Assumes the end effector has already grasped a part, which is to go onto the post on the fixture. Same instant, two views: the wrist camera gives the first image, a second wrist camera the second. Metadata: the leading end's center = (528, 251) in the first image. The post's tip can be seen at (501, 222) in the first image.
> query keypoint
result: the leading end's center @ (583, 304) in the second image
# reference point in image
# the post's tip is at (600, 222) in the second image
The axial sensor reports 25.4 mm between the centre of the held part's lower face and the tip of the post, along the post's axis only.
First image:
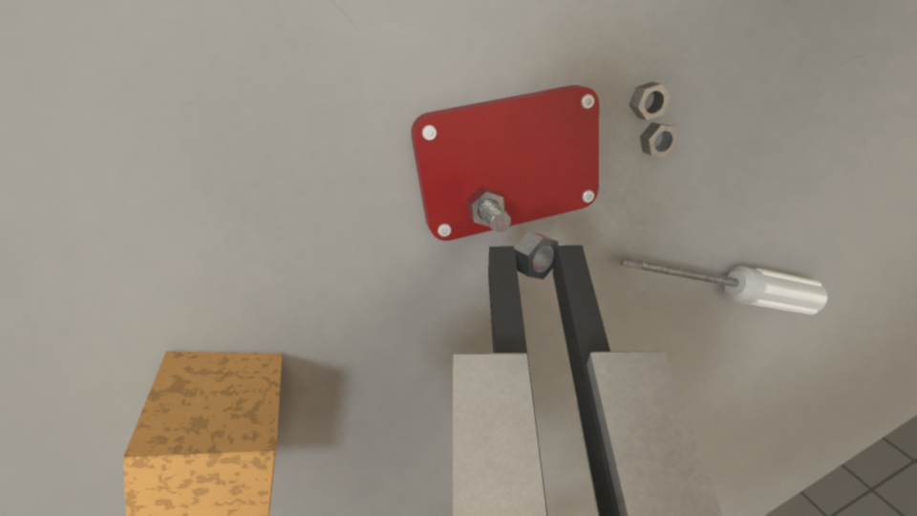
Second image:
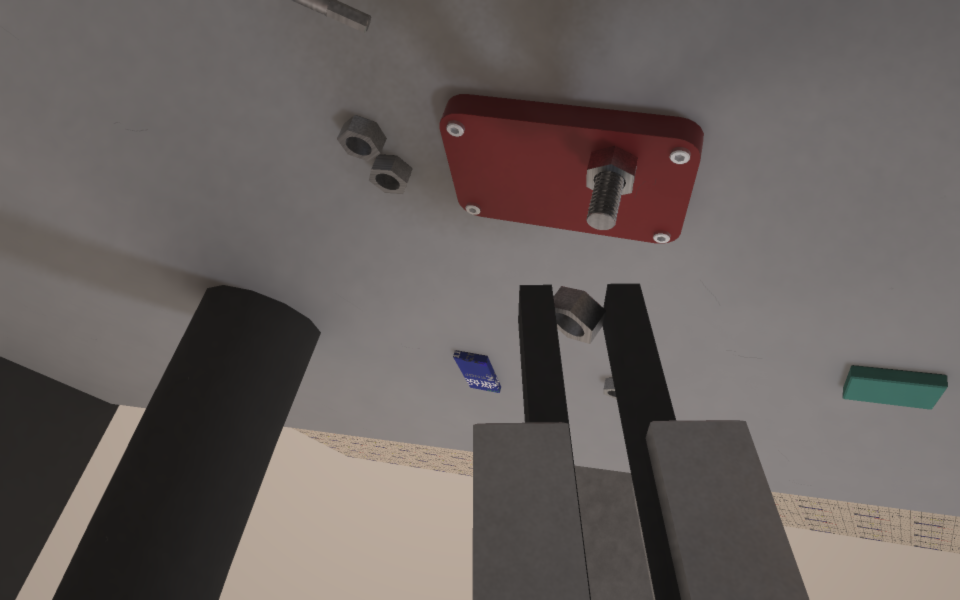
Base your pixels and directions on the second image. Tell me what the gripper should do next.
Swing the part's rear end 20 degrees right, pivoting on its leading end. Then guide it straight on.
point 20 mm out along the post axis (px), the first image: (522, 244)
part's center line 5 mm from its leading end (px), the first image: (539, 257)
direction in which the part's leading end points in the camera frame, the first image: [-0.59, -0.34, 0.73]
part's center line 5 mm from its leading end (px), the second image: (572, 319)
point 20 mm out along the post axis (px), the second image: (586, 286)
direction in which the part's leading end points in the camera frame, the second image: [0.58, -0.74, 0.35]
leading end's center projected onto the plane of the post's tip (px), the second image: (601, 222)
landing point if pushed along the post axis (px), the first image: (500, 222)

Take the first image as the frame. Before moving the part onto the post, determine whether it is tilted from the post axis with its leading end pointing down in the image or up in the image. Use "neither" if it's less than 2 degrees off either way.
neither
